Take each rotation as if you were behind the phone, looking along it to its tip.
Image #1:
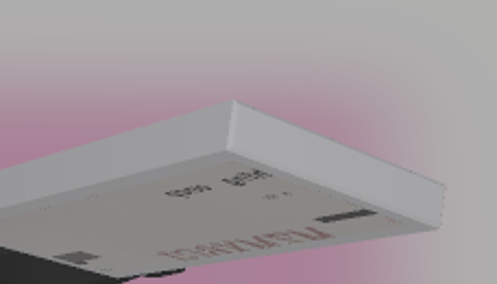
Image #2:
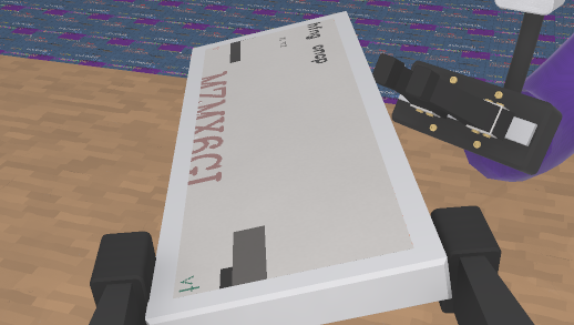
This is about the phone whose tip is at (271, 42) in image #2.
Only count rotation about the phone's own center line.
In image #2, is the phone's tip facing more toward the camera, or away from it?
away
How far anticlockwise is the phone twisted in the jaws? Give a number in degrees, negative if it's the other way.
9.6
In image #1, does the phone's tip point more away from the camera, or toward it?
toward
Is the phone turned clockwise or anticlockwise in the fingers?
anticlockwise
